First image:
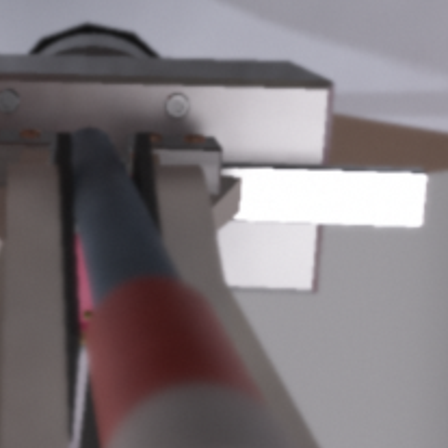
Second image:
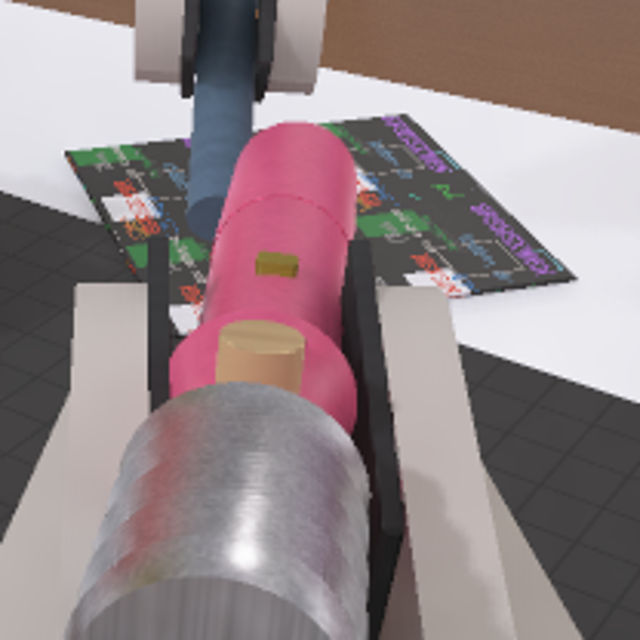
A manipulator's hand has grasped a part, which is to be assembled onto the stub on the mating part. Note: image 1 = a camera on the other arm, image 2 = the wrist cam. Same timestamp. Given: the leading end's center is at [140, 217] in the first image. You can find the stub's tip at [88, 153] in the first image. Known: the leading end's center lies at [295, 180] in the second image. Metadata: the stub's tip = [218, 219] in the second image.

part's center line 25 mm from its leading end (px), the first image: [105, 262]
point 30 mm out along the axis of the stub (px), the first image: [77, 118]
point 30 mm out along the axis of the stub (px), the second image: [207, 482]
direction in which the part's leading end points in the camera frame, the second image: [0.10, -0.41, 0.91]
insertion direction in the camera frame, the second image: [0.04, -0.78, 0.62]
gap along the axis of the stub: 3 mm
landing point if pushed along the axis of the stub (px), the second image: [295, 159]
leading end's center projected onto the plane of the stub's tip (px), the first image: [142, 222]

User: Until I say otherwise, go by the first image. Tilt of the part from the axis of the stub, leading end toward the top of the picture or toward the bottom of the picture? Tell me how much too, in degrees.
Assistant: up, 26.6 deg

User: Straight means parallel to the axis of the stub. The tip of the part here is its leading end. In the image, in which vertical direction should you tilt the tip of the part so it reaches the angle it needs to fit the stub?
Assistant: Down

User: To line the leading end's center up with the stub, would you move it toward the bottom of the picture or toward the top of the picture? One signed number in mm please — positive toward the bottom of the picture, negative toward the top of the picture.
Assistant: -8

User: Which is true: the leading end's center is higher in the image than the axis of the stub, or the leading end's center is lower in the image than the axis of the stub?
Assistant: lower

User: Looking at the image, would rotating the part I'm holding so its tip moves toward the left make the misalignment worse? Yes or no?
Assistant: No
